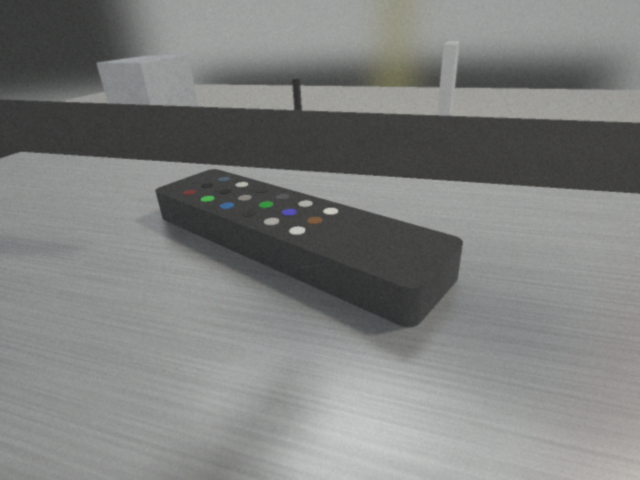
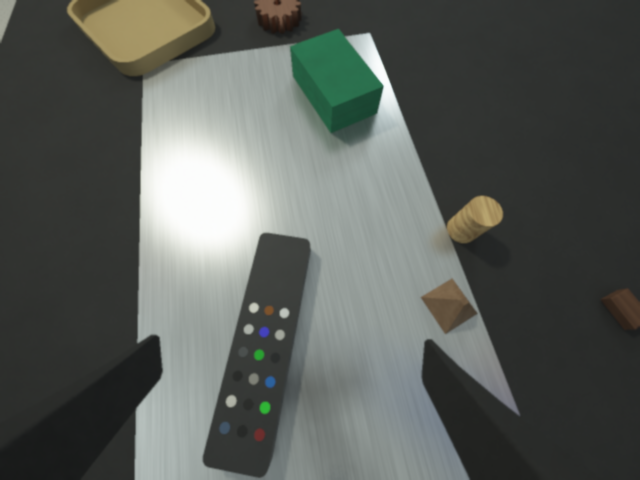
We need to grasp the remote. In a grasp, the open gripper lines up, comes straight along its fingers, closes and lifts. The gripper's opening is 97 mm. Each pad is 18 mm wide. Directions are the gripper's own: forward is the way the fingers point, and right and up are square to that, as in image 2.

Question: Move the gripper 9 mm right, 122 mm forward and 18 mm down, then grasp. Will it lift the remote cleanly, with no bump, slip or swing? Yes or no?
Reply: No
